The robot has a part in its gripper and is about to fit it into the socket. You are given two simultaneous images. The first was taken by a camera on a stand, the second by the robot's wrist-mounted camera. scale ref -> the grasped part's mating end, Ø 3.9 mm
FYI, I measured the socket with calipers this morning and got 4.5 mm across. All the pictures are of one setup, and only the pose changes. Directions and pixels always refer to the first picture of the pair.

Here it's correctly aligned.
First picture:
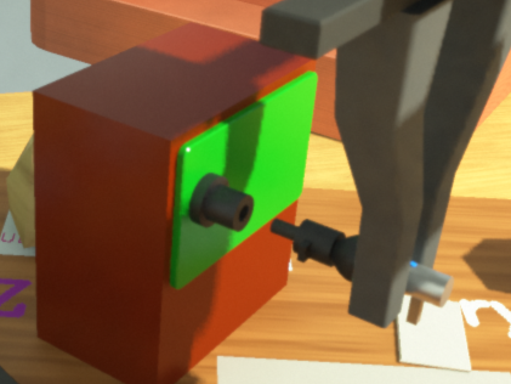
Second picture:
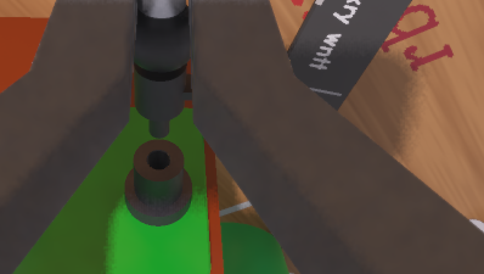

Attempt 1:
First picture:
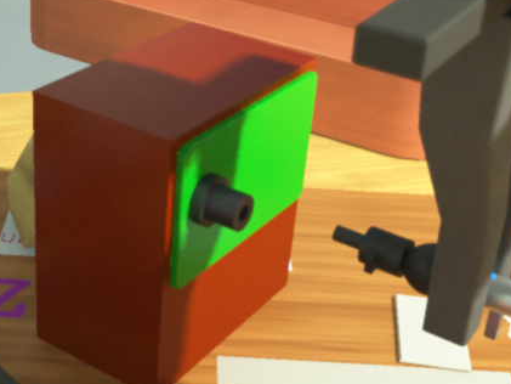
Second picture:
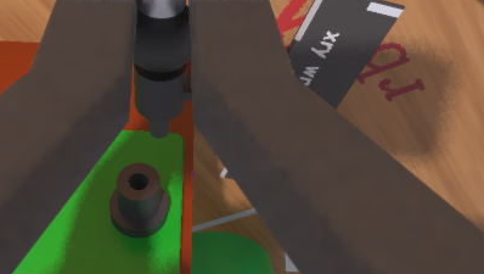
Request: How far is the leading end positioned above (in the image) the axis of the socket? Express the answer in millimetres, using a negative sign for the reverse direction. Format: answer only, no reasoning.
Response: +3.7
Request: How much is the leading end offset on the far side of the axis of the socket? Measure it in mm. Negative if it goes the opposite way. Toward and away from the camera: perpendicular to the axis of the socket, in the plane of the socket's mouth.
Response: -8.4
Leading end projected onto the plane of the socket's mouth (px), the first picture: (235, 194)
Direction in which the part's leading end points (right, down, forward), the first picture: [-0.81, -0.32, 0.50]
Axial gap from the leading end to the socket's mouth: 27.7 mm

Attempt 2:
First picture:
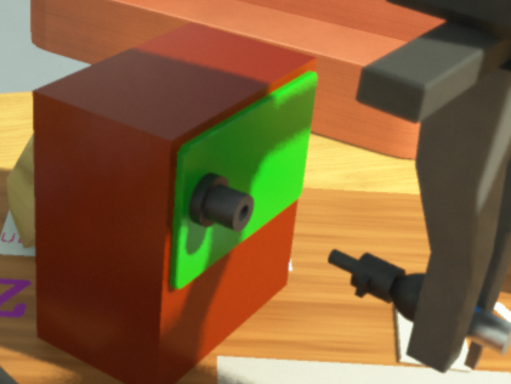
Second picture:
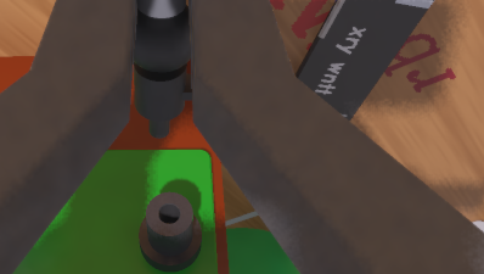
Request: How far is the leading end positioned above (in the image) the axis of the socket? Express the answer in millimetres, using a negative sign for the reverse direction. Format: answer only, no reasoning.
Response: -1.8
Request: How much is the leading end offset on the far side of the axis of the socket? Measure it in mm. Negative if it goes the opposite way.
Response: +2.9
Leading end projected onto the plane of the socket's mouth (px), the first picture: (245, 221)
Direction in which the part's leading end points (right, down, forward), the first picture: [-0.78, -0.38, 0.51]
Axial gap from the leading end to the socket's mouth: 24.8 mm

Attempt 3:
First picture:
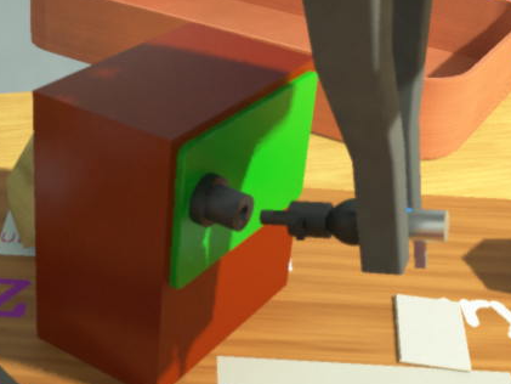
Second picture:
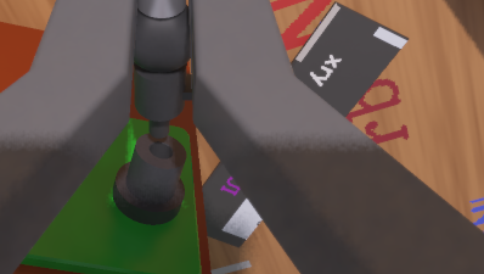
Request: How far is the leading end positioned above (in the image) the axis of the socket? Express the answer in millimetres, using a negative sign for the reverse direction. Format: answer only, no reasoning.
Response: +0.8
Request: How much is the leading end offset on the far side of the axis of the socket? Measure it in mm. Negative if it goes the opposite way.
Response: +1.2
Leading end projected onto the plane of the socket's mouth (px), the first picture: (246, 211)
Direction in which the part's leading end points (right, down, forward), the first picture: [-0.91, -0.04, 0.42]
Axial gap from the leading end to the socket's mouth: 4.4 mm

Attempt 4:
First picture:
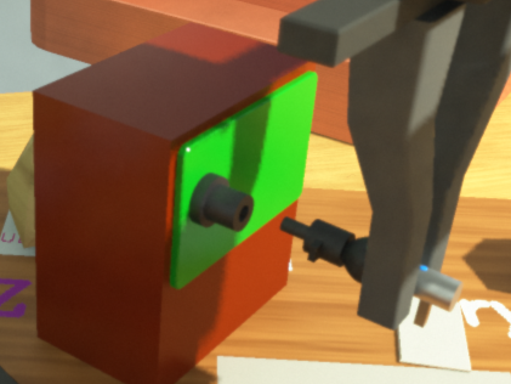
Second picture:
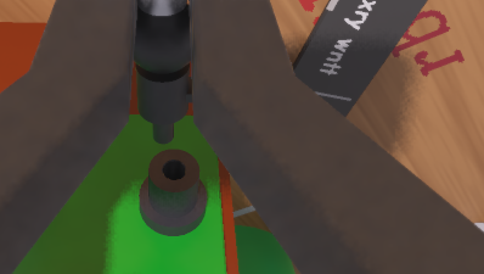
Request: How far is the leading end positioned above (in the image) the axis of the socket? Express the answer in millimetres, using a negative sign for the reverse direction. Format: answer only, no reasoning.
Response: +1.3
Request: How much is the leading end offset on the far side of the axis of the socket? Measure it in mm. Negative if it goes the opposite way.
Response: +1.9
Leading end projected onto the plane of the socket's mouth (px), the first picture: (248, 209)
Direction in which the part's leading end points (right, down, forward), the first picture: [-0.81, -0.36, 0.46]
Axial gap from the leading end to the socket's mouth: 10.4 mm
